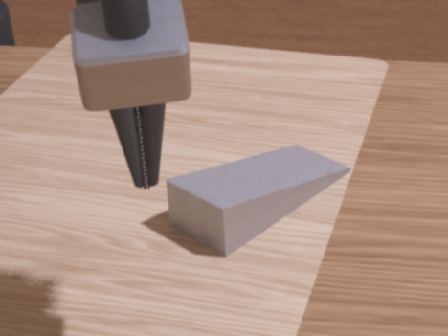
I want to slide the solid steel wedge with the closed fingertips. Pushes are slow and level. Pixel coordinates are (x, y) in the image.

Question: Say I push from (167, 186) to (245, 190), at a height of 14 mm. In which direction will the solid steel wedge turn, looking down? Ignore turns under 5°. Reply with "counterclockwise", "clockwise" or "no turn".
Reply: counterclockwise
